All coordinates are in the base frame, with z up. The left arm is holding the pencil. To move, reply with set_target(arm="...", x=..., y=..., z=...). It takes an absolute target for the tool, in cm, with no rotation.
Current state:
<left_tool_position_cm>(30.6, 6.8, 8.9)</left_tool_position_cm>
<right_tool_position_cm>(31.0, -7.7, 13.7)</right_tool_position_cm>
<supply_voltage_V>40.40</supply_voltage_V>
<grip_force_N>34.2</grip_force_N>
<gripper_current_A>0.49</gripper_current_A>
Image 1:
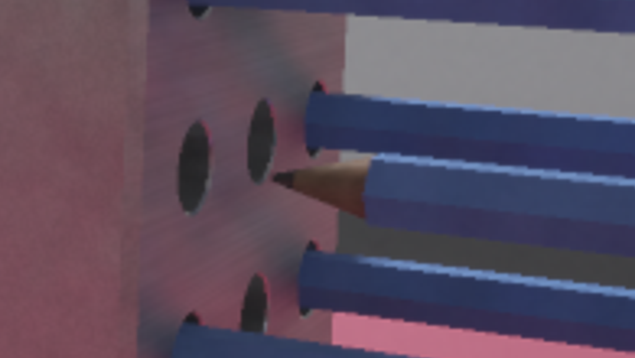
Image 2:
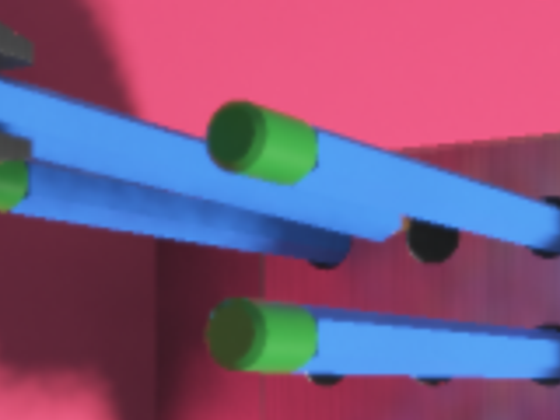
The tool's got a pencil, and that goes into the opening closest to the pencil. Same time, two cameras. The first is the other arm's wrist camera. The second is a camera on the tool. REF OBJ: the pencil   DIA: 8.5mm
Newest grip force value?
34.2 N
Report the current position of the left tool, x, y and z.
(30.6, 6.8, 8.9)
